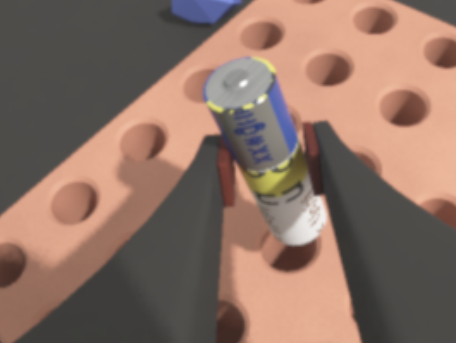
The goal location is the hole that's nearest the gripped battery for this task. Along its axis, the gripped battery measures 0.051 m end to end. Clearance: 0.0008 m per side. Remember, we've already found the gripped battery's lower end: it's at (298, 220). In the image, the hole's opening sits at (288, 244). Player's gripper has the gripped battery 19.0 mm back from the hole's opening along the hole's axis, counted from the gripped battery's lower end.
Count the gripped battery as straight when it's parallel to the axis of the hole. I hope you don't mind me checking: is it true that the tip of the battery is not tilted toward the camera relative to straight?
No

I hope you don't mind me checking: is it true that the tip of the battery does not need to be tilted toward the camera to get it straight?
Yes

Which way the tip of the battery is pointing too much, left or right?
It points too much to the right.

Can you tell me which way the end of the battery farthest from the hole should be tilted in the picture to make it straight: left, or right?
Right

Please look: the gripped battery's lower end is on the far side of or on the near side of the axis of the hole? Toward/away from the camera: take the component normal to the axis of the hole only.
near side

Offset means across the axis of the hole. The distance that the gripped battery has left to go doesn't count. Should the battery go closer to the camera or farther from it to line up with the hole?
Farther
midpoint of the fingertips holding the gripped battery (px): (268, 146)
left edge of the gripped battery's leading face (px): (270, 226)
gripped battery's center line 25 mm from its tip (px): (272, 162)
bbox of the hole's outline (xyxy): [259, 219, 316, 269]
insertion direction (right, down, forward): [0.11, 0.74, 0.67]
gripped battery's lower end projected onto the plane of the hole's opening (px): (300, 252)
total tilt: 11 degrees
